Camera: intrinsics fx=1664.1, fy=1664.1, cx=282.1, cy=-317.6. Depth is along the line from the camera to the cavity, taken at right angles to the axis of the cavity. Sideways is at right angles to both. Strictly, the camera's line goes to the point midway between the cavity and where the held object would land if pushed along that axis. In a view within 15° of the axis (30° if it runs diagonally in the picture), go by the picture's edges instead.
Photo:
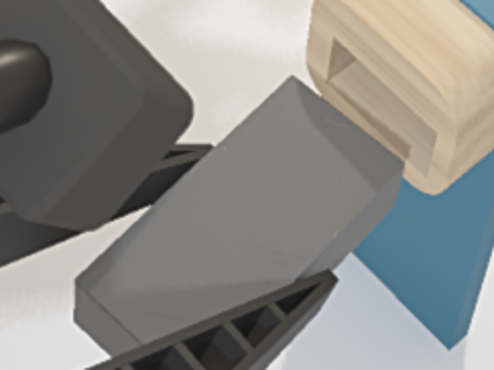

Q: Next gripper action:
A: Swing the gripped workpiece's back end 6° up in the image and 3° farther from the camera, pivoting on its tip. Move the gripped workpiece 0.7 mm up in the image and 2.0 mm closer to the camera. Then push it straight in.

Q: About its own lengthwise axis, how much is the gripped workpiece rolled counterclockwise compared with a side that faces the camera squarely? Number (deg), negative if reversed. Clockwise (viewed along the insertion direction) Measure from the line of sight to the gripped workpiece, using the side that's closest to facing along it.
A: 17
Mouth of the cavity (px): (379, 107)
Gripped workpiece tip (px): (343, 138)
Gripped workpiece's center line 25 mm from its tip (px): (276, 206)
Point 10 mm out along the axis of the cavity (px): (350, 129)
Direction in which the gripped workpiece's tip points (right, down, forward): [0.65, -0.47, 0.60]
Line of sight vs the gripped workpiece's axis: 62°
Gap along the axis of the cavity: 12.0 mm
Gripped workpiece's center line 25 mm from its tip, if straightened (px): (267, 197)
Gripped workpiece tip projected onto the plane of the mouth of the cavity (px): (378, 111)
